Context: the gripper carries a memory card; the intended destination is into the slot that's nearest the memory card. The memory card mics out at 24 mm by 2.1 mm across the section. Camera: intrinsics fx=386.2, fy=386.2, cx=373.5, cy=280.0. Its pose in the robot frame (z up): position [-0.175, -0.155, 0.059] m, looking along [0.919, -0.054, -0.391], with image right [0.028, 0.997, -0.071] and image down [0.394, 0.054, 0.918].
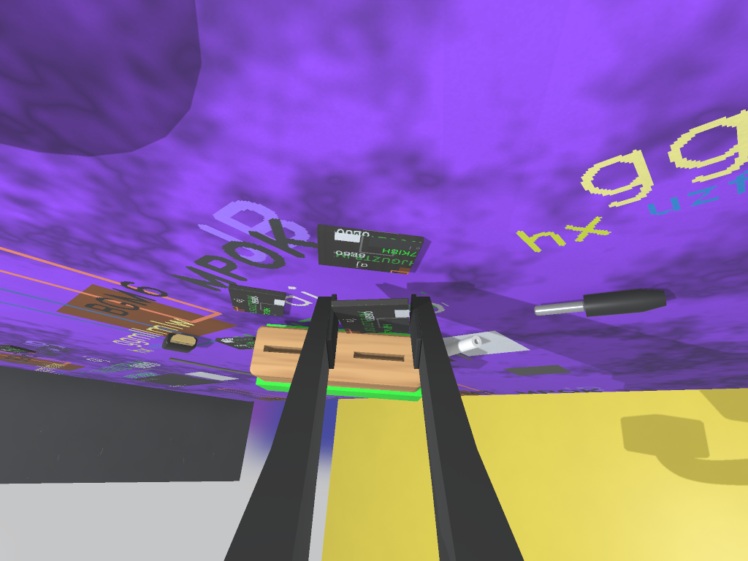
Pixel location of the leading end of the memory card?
(378, 330)

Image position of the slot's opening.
(379, 356)

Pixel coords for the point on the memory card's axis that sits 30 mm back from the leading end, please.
(370, 304)

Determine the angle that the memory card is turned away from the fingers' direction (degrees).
60.6°

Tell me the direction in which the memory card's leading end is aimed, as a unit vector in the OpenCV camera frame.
[0.09, 0.39, 0.92]

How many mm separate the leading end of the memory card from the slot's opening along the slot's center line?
Unclear from nearly end-on: probably 29 to 50 mm. A side view would help.

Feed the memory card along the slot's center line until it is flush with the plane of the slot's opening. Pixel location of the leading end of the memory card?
(377, 356)

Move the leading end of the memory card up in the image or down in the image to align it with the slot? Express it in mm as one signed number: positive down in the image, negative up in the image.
0.3

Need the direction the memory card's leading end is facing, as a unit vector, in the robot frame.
[1.00, 0.06, -0.01]

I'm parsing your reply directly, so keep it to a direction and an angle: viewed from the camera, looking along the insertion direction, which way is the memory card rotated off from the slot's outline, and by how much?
counterclockwise 4.1°

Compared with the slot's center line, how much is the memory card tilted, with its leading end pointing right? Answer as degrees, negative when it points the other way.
5.2

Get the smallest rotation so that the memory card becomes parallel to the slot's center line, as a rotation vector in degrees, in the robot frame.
[0, 0, -5]

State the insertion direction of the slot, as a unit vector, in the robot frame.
[1.00, -0.03, 0.00]
